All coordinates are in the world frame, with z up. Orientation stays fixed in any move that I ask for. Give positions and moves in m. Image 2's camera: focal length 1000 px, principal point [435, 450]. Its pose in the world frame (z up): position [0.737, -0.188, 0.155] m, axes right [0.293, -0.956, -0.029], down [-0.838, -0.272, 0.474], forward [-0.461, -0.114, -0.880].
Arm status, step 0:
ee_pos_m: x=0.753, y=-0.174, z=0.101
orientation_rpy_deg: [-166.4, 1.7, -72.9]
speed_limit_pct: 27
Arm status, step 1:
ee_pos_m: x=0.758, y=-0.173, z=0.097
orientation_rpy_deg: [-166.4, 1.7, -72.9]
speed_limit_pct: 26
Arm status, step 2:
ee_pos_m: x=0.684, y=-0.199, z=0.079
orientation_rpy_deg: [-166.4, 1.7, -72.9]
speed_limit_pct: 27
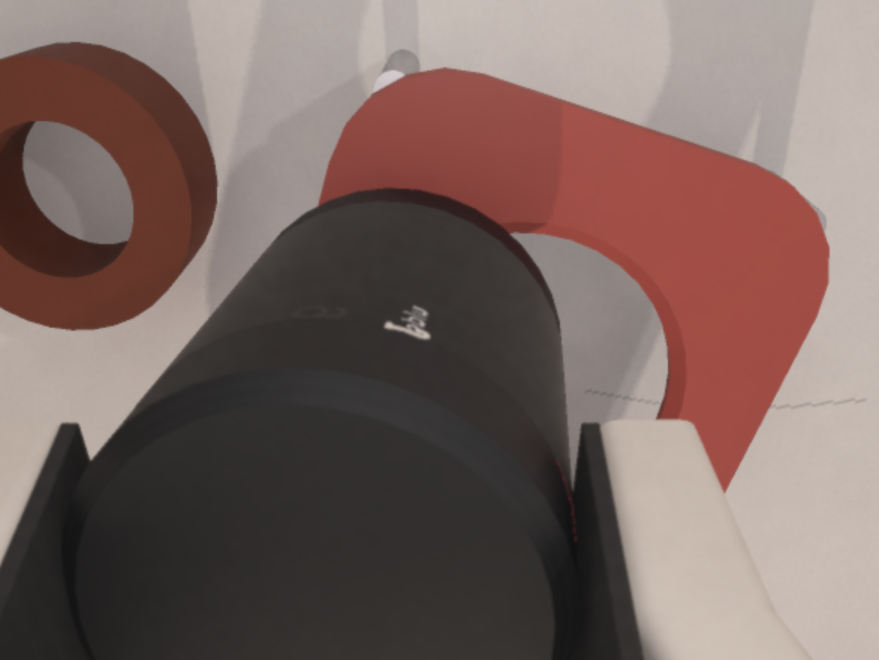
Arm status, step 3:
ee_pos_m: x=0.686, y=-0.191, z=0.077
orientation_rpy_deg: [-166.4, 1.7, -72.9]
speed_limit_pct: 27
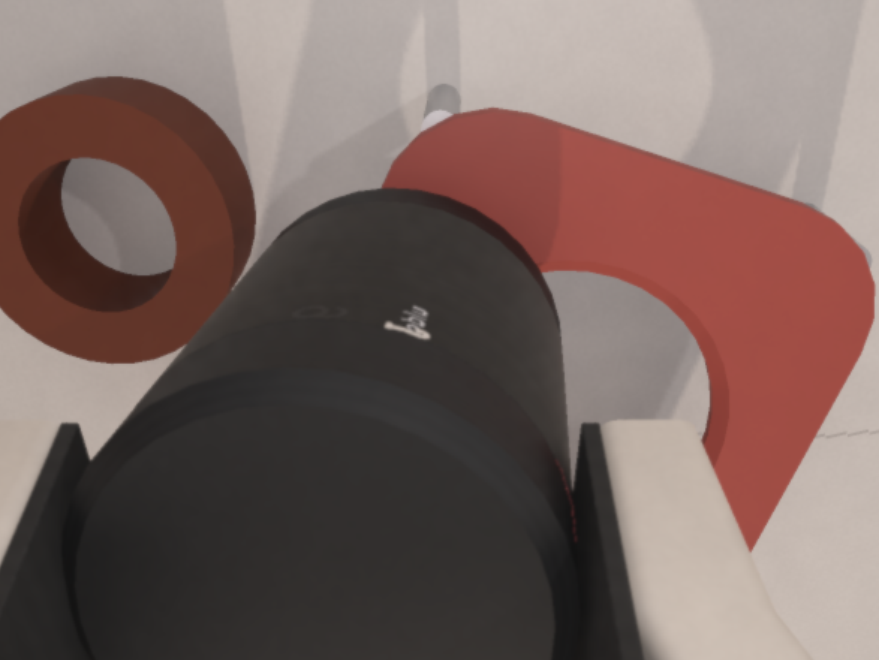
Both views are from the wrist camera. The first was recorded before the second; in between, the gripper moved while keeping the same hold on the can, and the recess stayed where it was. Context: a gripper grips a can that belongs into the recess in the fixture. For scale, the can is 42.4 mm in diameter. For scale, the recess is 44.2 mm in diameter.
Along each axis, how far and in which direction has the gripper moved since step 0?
x=-0.067, y=-0.017, z=-0.024
